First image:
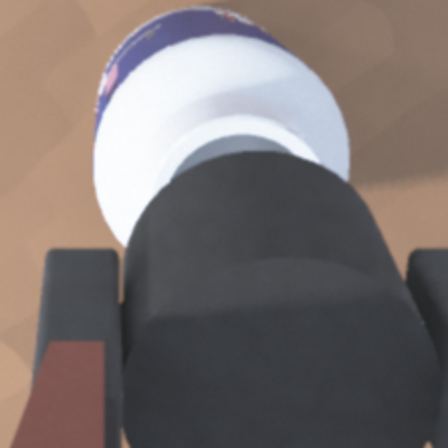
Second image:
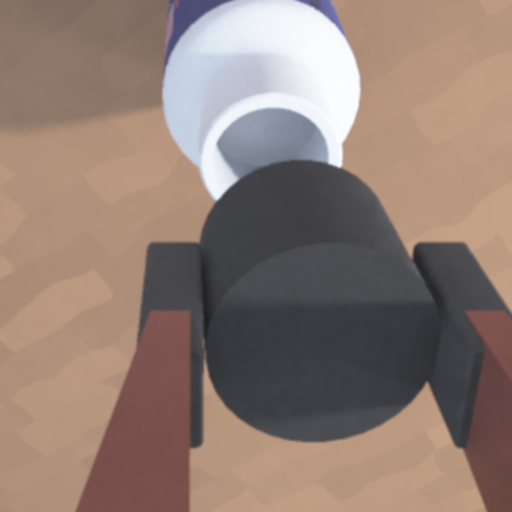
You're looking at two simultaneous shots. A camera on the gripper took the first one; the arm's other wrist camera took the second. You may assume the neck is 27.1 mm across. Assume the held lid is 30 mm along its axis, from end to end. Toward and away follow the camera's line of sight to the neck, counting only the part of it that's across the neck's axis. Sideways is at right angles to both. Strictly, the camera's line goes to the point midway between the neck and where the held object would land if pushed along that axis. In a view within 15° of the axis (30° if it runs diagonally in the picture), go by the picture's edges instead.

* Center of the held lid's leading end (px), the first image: (252, 272)
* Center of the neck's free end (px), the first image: (240, 210)
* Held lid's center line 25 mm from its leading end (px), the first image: (274, 378)
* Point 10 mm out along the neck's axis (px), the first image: (247, 228)
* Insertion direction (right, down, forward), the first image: [0.00, -0.34, 0.94]
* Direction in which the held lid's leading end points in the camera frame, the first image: [0.02, -0.46, 0.89]
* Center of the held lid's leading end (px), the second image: (294, 250)
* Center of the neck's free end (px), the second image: (270, 161)
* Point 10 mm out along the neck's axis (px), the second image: (274, 188)
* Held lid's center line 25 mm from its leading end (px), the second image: (317, 331)
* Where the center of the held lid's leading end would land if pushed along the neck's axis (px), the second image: (279, 162)
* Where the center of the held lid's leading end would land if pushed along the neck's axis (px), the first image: (228, 209)

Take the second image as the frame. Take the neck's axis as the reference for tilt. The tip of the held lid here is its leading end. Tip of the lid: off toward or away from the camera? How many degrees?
Away, 7°

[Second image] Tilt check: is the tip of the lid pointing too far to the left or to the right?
left

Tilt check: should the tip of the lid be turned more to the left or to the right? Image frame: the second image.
right

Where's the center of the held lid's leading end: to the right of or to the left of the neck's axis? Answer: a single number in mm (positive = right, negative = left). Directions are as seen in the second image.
2

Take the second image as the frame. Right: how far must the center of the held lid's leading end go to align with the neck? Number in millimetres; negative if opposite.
-2

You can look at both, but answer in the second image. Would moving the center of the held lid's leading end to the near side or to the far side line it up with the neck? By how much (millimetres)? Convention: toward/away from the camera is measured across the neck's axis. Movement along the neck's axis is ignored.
0 mm

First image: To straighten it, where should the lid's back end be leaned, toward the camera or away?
It should be leaned toward the camera.

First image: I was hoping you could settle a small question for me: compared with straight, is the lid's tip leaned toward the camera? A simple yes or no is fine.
Yes
